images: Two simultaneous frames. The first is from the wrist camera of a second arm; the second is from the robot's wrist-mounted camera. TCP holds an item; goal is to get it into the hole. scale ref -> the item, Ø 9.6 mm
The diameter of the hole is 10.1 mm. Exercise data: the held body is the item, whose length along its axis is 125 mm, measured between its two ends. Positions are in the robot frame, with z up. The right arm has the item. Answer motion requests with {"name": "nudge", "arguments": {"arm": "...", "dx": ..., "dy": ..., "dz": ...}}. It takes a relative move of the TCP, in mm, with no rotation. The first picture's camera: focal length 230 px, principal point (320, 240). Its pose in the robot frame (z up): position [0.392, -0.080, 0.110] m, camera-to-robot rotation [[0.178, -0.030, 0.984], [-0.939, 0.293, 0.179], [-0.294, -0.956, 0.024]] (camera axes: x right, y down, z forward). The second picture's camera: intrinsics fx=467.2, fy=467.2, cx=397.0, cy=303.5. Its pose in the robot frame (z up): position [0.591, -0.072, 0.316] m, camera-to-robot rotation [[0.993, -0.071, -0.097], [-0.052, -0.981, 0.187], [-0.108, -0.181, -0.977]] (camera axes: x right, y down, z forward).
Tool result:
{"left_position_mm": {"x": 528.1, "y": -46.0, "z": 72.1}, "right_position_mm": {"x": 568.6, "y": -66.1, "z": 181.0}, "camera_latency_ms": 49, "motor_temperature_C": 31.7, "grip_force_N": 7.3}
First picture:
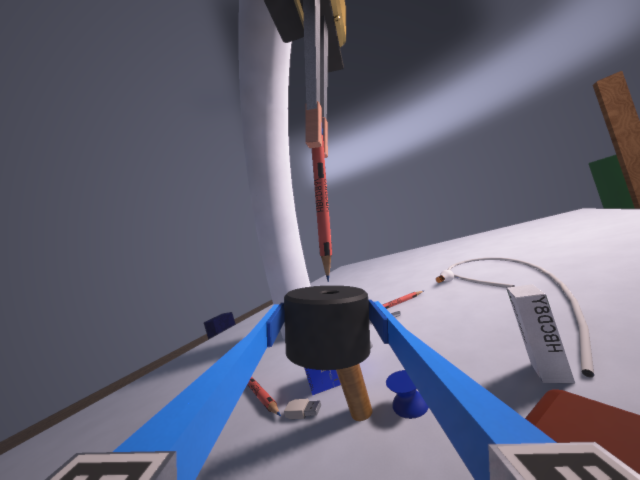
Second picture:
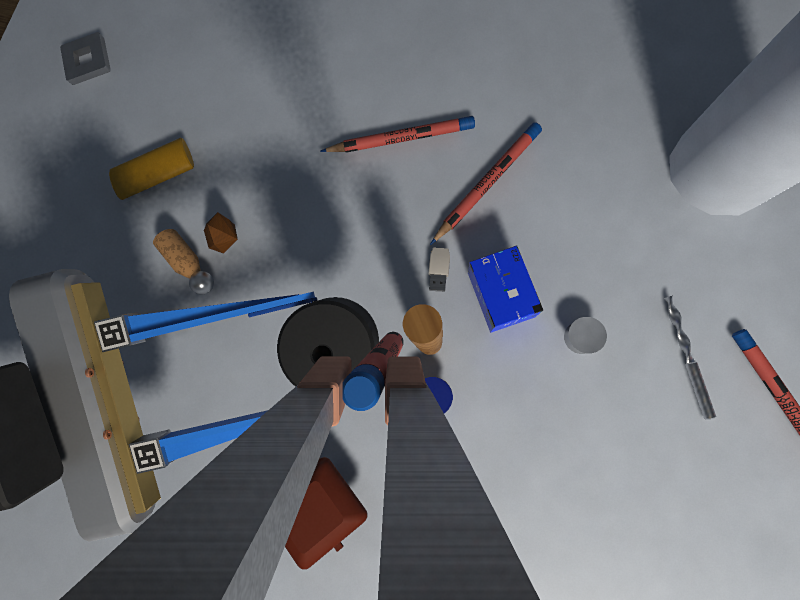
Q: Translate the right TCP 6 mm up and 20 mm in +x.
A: {"name": "nudge", "arguments": {"arm": "right", "dx": 20.0, "dy": 0.0, "dz": 6.0}}

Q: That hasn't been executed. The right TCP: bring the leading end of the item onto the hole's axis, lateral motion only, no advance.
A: {"name": "nudge", "arguments": {"arm": "right", "dx": -38.7, "dy": -6.9, "dz": 0.8}}
